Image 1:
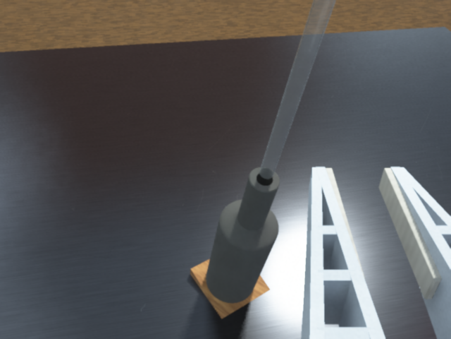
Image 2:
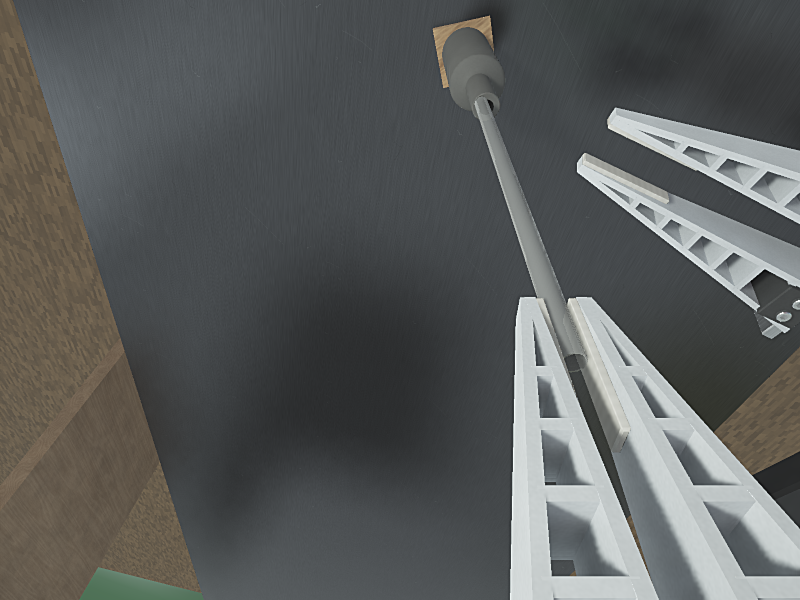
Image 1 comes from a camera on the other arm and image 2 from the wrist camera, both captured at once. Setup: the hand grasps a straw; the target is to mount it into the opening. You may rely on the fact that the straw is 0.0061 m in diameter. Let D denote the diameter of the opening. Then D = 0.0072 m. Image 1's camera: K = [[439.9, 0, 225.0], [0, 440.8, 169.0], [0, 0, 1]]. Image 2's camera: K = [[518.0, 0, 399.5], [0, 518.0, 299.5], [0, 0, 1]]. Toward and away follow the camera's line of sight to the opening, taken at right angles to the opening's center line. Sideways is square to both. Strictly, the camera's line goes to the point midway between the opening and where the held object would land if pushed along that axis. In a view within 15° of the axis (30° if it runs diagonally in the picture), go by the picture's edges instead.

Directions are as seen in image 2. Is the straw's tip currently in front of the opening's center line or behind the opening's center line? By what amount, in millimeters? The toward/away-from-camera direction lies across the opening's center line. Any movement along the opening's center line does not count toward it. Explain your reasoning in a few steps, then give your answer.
Image 2: leading end at (481, 103), opening at (486, 107)
Image 1: leading end at (266, 173), opening at (264, 179)
Let g be the gap along the axis, d the offset away from image 2's camera, and s the offset to the right in image 2
s ≈ -1.5 mm
In image 2 it looks -2.6 mm out along the axis: 0.35 g + 0.94 d + 0.01 s = -2.6
In image 1 it looks 2.6 mm out along the axis: 0.64 g - 0.69 d - 0.35 s = 2.6
Solving: g = 0.2 mm, d = -2.8 mm
So: 2.8 mm in front
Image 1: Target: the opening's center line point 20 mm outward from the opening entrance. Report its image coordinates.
(275, 147)
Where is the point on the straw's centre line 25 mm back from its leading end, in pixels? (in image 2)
(488, 122)
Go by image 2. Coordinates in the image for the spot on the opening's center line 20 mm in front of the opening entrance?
(492, 122)
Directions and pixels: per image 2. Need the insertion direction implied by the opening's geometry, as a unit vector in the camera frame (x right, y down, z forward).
[0.00, -0.63, 0.78]
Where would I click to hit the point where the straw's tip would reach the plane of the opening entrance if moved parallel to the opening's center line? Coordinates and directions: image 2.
(481, 103)
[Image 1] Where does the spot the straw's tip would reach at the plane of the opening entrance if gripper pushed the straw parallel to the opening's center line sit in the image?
(266, 173)
